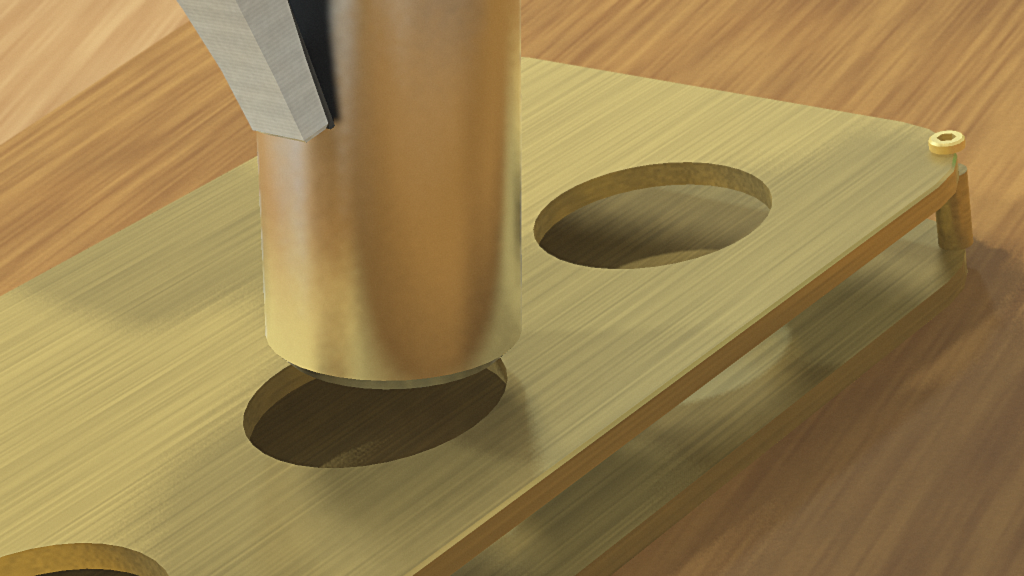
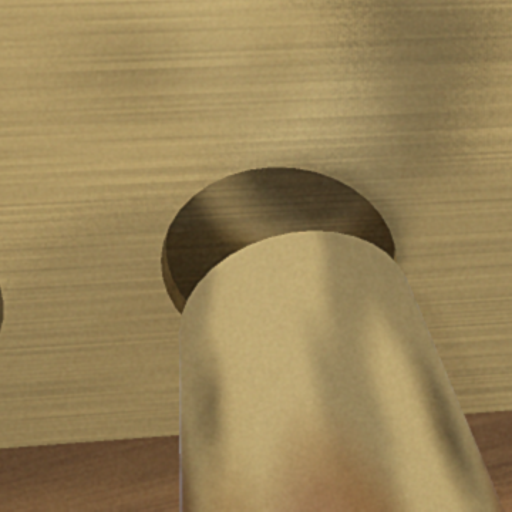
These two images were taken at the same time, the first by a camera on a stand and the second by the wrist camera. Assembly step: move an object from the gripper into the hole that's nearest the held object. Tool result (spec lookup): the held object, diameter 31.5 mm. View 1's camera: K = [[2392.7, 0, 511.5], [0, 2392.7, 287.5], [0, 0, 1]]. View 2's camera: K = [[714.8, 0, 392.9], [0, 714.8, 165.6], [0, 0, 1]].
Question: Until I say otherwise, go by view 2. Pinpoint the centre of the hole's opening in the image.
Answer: (281,269)
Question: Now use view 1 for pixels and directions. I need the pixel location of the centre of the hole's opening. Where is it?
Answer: (375,396)
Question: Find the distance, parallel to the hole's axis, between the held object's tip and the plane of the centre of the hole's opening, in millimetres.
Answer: 7.0 mm
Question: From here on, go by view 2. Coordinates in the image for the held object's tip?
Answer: (298,316)
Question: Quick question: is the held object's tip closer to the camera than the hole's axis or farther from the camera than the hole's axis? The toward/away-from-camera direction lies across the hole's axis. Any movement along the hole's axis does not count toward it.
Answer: Farther
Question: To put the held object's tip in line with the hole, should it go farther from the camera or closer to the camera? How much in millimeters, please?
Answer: 2.5 mm closer
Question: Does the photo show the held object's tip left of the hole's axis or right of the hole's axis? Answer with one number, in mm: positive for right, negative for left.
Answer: 2.8
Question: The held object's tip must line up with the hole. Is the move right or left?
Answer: Left
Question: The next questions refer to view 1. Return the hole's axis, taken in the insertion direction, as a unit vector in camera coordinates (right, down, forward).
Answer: [0.16, 0.88, 0.44]
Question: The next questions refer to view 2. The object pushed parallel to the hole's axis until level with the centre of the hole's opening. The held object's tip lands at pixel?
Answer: (299,284)
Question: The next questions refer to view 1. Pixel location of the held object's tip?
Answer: (394,343)
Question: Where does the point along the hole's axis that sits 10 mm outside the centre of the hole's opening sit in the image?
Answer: (359,326)
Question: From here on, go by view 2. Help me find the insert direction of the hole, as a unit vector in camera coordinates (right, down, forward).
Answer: [-0.09, -0.47, 0.88]
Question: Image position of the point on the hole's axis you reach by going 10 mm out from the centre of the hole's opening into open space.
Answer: (277,315)
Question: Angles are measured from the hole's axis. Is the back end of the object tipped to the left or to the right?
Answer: right
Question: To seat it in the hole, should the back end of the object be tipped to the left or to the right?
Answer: left
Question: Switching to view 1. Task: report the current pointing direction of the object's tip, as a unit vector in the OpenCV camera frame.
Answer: [0.00, 0.93, 0.37]
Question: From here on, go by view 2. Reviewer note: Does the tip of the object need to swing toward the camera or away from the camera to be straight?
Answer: The tip needs to swing 2° away from the camera.
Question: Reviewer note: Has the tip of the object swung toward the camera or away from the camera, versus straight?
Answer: The tip has swung 2° toward the camera.
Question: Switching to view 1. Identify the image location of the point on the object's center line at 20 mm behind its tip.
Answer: (390,190)
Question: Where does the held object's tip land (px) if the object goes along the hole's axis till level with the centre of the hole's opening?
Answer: (404,392)
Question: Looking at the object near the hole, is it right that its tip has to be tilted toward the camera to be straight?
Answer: No
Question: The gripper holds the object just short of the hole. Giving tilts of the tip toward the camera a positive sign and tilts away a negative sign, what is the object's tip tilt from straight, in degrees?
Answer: +3°
